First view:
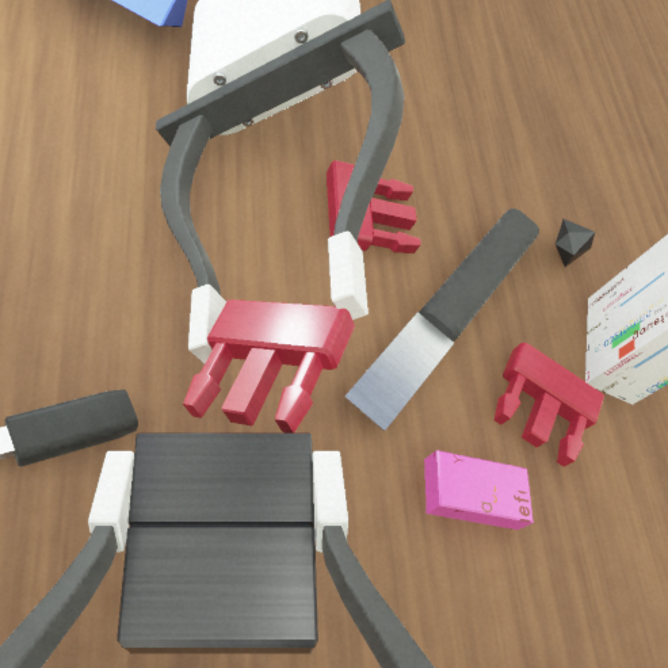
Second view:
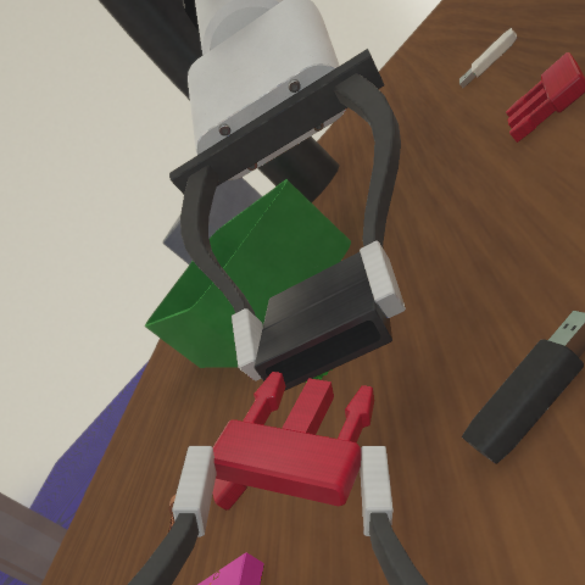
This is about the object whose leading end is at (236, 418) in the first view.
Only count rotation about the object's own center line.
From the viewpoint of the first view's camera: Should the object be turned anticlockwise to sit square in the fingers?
yes
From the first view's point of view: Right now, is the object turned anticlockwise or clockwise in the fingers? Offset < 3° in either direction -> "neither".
clockwise
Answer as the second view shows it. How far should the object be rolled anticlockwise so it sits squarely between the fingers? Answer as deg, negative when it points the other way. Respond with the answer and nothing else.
-9
